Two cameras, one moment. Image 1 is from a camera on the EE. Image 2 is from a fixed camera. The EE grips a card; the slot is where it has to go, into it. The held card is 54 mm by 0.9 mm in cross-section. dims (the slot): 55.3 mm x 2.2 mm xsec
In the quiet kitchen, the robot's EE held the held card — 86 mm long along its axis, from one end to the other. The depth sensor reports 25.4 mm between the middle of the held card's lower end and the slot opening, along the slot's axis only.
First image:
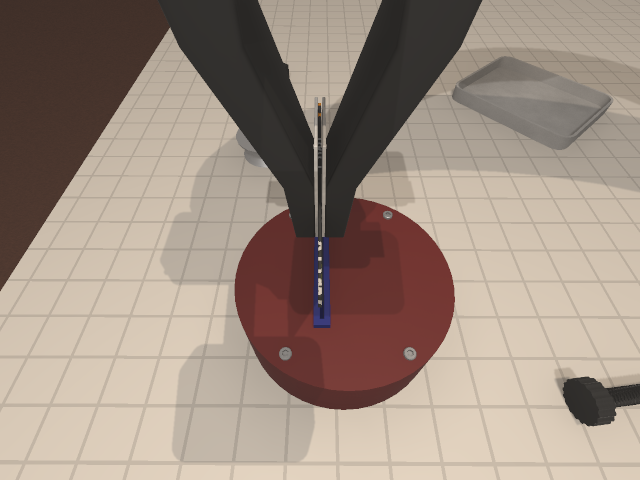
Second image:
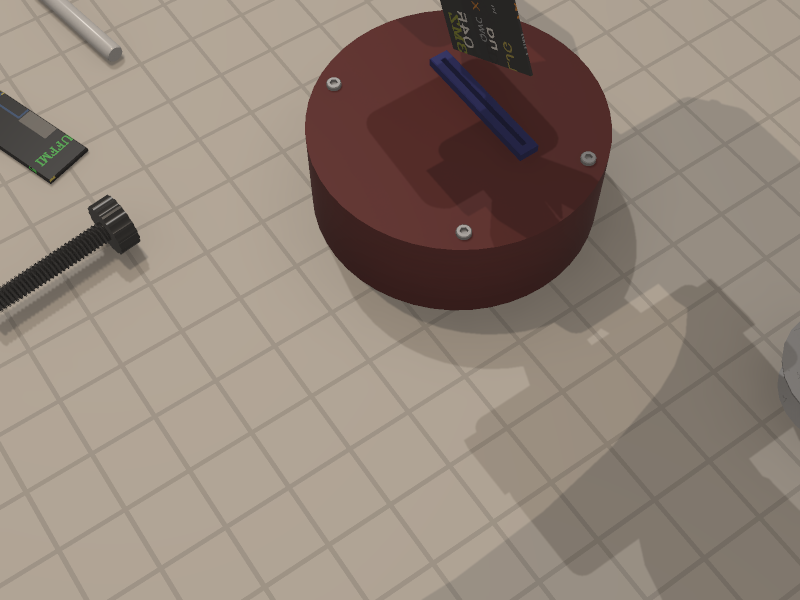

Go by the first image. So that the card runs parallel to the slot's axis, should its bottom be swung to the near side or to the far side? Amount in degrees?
Near side, 29°

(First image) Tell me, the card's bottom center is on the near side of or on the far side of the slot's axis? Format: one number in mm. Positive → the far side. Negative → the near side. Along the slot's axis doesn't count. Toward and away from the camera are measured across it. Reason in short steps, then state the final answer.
The first image: bottom at (321, 241), slot at (321, 272)
The second image: bottom at (491, 62), slot at (482, 100)
Let g be the gap along the axis, d the offset away from the first image's camera, and s the offset to the right in the first image
s ≈ -0.2 mm
In the first image it looks 15.8 mm out along the axis: 0.52 g + 0.86 d = 15.8
In the second image it looks 14.9 mm out along the axis: 0.65 g - 0.58 d - 0.49 s = 14.9
Solving: g = 25.4 mm, d = 3.0 mm
Answer: +3.0

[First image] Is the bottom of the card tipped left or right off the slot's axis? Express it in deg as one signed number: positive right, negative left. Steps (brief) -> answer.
Bottom at (321, 241)
50 mm back along its center line: (320, 224)
If it were straight, that would be at (322, 165)
The difference has a component of 0.8 px left
At about 2.64 px/mm, that's 0.8 / 2.64 = 0.3 mm
Its upper end leans asin(0.3 / 50) = 0° that way
Answer: 0

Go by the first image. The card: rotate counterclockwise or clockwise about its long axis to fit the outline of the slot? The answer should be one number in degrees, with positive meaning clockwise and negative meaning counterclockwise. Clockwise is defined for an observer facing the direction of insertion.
0
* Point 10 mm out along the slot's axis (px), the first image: (321, 263)
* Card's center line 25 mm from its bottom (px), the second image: (475, 1)
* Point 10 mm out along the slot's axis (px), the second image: (484, 83)
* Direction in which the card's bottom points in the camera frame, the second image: [0.28, 0.80, 0.54]
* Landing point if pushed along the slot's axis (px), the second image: (487, 104)
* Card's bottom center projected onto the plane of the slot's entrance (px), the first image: (321, 268)
